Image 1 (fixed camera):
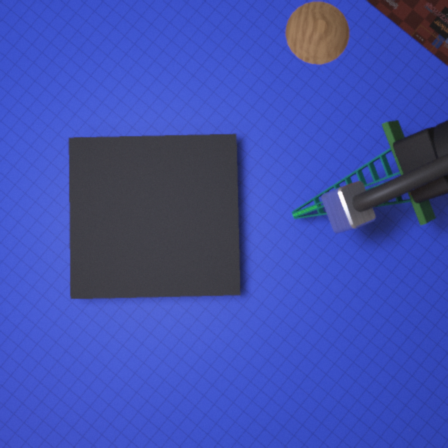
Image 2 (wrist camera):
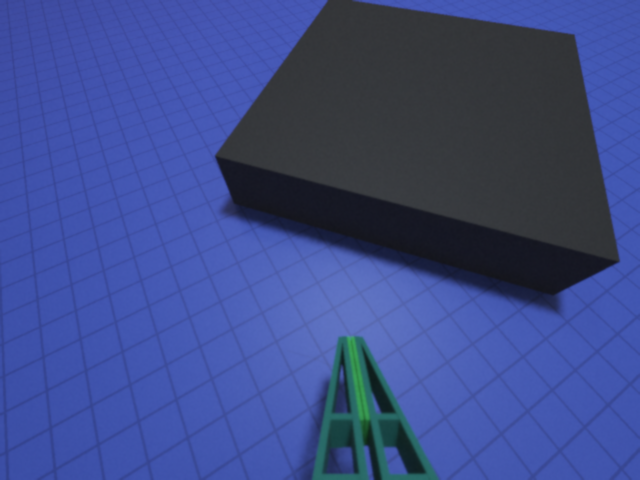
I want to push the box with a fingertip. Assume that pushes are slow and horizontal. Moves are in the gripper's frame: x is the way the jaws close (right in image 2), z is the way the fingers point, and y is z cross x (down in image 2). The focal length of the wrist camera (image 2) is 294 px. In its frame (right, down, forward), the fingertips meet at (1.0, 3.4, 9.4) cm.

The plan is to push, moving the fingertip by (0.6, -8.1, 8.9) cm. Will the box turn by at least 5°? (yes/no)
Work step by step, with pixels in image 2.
The push goes from (350, 347) to (348, 107).
In image 2, it goes mostly up.
The center of mass is at (416, 112). Projected to the push's height, it's at (422, 95).
The push's line passes left of the center of mass.
Pushing up, left of the center of mass, turns it clockwise.
Answer: yes

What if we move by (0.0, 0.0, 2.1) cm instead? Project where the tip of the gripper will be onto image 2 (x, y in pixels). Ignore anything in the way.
(344, 312)

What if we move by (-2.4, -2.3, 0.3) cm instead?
(272, 278)
